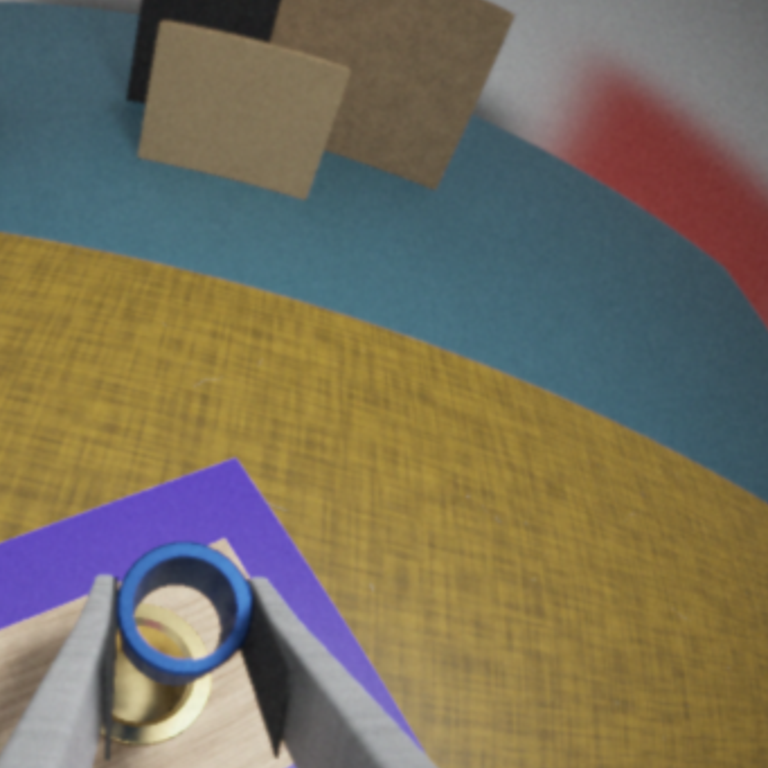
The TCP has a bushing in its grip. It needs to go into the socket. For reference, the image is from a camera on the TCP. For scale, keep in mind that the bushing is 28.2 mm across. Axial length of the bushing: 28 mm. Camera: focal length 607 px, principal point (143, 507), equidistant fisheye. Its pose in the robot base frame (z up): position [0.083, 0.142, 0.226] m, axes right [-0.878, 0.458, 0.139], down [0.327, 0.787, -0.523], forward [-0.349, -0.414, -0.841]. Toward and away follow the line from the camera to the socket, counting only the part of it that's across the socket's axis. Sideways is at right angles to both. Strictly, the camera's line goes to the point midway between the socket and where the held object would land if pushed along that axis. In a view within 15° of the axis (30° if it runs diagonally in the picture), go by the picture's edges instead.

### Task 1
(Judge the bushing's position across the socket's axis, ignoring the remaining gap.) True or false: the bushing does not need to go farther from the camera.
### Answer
True

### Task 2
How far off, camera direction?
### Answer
6 mm too far from the camera.

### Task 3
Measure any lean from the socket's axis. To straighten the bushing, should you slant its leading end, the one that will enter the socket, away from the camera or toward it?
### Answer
toward

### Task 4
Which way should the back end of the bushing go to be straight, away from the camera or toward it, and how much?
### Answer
Away from the camera, 13.0 degrees.

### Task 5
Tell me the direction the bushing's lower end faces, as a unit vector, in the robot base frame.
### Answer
[-0.19, -0.12, -0.97]

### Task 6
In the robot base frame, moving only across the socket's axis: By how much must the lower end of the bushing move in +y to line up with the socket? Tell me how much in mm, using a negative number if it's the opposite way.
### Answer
1

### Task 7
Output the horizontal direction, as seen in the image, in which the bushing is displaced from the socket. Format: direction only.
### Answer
right

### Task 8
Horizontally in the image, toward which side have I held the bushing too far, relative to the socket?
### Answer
The right.

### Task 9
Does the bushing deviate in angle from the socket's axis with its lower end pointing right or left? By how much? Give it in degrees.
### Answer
1.1 deg right

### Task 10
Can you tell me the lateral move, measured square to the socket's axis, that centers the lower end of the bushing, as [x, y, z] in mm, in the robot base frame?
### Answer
[6.7, 0.6, 0.0]

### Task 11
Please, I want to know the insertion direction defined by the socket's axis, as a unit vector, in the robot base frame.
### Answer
[0.00, 0.00, -1.00]
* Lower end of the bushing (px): (175, 628)
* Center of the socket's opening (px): (139, 670)
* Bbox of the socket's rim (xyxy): [88, 623, 189, 720]
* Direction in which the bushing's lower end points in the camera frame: [-0.02, 0.35, 0.94]
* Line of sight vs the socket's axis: 18.1 deg
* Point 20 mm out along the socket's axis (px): (150, 648)
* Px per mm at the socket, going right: 3.6
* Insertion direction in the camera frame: [-0.14, 0.52, 0.84]
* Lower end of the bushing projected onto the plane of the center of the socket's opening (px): (159, 659)
